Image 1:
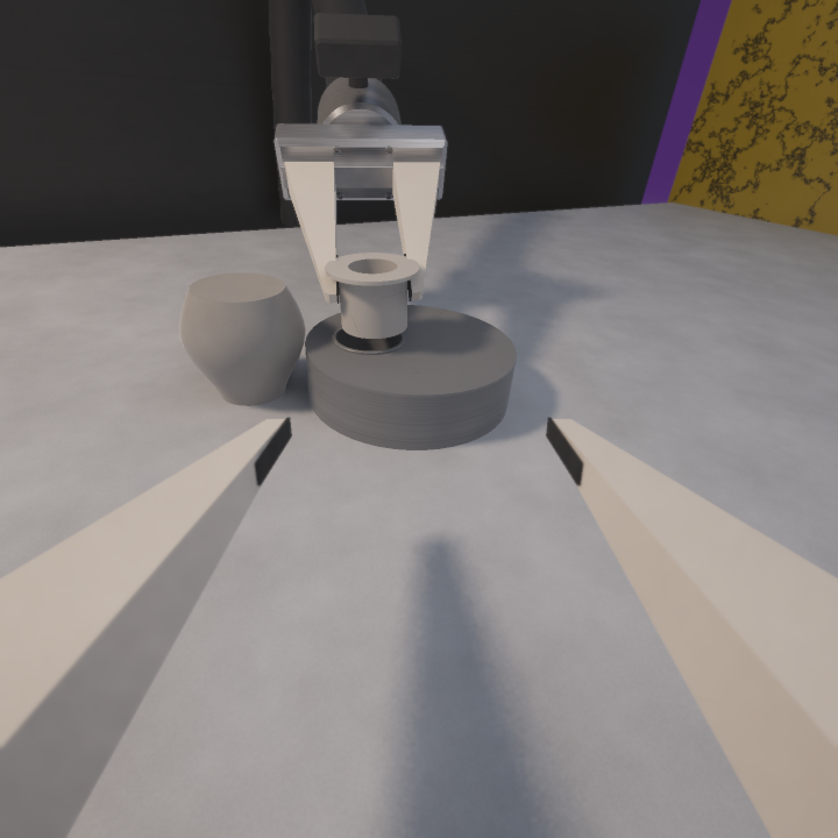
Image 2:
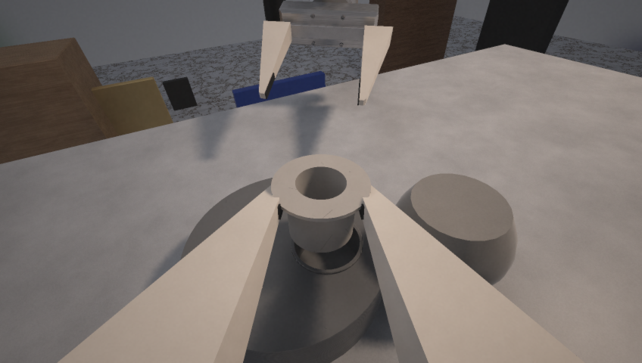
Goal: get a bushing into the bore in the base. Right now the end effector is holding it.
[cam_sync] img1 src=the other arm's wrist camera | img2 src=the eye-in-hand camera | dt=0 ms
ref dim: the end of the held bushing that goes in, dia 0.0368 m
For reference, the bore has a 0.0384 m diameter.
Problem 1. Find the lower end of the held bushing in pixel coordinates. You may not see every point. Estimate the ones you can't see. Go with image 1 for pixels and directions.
(374, 324)

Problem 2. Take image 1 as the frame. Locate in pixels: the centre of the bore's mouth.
(369, 336)

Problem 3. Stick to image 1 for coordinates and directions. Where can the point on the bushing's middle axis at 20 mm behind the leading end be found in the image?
(373, 290)

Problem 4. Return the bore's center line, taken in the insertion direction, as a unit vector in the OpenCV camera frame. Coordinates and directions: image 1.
[-0.06, 0.83, 0.55]

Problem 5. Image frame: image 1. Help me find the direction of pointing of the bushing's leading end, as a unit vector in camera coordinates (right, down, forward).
[-0.02, 0.82, 0.57]

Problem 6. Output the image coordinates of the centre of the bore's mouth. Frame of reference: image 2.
(326, 240)

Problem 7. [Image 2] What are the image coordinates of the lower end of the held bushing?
(321, 226)

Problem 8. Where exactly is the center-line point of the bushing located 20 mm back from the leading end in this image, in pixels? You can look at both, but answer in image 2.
(321, 201)

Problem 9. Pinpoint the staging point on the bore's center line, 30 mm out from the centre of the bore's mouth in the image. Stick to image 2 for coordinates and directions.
(324, 204)

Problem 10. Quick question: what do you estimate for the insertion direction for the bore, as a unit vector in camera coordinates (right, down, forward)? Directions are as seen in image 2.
[0.05, 0.76, 0.65]

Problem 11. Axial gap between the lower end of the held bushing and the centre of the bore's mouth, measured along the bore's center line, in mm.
8.8 mm

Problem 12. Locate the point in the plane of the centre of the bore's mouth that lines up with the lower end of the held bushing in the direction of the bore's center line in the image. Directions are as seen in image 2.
(321, 235)

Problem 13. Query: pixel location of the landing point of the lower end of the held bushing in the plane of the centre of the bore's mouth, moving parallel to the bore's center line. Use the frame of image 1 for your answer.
(374, 339)

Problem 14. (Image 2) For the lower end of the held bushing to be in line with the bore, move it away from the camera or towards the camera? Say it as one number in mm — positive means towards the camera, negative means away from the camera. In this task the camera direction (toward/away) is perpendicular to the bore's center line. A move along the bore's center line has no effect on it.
3.8

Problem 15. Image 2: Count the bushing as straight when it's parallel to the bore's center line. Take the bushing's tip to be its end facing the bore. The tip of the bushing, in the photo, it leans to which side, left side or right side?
left

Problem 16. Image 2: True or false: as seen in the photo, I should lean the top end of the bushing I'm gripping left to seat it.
True

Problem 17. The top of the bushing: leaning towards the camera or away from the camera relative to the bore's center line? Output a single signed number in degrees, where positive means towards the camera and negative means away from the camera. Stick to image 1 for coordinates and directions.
1.0
